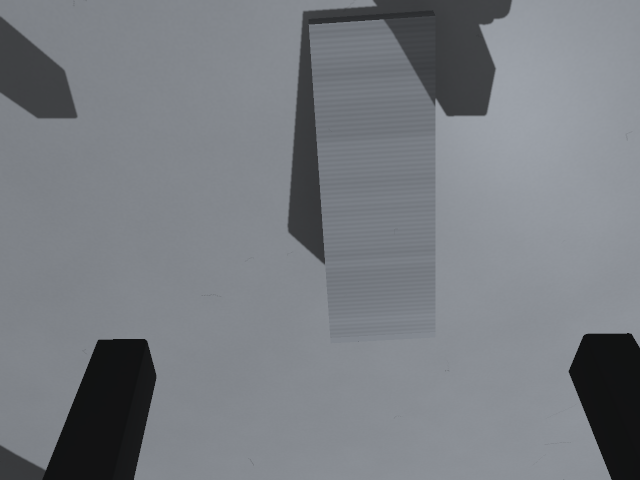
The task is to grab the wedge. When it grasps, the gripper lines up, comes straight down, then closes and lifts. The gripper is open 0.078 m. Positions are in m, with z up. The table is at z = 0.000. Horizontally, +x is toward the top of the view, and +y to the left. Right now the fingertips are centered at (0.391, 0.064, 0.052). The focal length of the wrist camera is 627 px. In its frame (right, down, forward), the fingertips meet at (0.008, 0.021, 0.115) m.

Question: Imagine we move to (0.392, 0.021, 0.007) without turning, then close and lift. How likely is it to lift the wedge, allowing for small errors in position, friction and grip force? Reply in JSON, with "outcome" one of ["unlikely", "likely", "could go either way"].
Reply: {"outcome": "unlikely"}

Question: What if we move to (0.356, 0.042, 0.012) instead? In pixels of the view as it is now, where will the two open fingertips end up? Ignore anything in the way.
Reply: (283, 324) and (573, 321)
